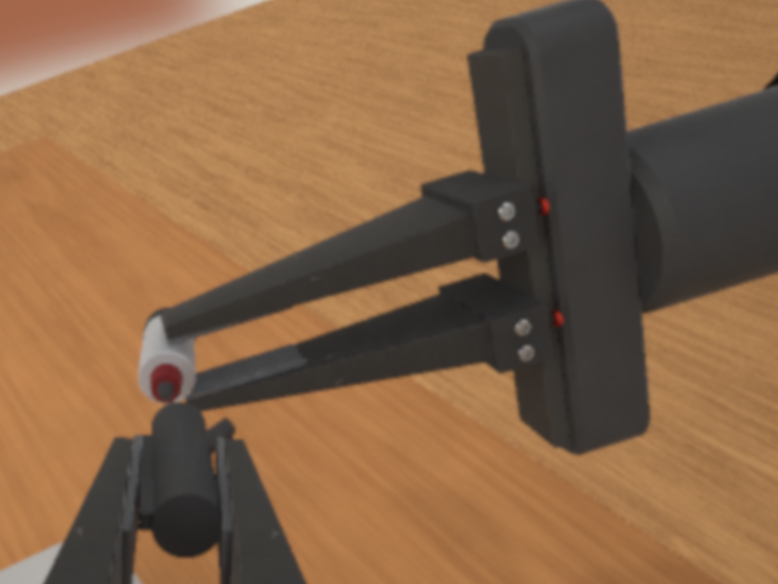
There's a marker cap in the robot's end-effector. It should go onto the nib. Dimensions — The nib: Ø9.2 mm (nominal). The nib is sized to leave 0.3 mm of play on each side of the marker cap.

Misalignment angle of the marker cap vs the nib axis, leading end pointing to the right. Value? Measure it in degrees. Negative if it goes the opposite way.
-2

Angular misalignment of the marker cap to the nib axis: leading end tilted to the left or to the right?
Left

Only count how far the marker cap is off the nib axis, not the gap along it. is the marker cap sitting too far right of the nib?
yes

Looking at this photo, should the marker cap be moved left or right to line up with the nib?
It should be moved left.

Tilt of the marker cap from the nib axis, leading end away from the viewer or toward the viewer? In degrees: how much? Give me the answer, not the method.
3° away

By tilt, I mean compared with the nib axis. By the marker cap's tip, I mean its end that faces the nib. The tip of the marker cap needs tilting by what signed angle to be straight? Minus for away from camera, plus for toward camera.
+3°

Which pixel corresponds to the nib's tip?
x=165, y=396

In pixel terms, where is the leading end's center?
x=178, y=427

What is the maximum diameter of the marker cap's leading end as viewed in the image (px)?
55

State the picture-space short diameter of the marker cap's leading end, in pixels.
51

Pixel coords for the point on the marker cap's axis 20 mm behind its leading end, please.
x=181, y=463

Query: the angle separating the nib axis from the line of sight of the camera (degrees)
24

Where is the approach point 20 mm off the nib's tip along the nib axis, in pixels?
x=163, y=431

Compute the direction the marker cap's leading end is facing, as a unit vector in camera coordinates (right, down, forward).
[-0.05, -0.27, 0.96]

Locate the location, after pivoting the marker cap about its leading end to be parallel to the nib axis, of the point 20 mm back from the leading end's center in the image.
x=177, y=468

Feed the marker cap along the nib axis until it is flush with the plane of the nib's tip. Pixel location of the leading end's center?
x=179, y=397
